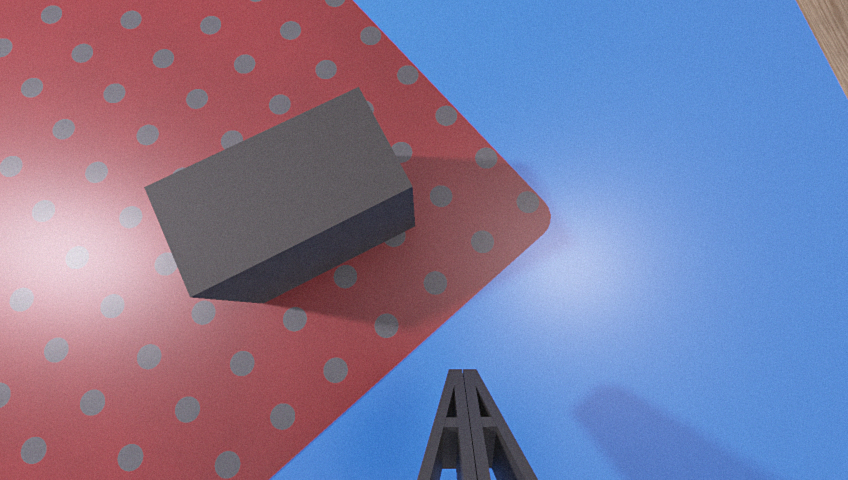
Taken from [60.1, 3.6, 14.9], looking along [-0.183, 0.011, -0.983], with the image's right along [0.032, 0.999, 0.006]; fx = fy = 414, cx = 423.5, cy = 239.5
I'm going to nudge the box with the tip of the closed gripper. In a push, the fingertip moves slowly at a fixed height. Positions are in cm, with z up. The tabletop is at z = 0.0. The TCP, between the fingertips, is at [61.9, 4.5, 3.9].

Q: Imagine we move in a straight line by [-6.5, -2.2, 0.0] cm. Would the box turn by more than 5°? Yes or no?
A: Yes

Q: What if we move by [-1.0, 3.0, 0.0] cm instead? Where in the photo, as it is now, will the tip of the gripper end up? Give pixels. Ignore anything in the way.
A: [574, 340]

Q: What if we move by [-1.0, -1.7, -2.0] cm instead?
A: [398, 342]

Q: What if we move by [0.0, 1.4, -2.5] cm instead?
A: [499, 372]

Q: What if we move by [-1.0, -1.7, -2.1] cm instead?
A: [397, 343]

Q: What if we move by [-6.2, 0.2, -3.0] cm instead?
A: [450, 188]
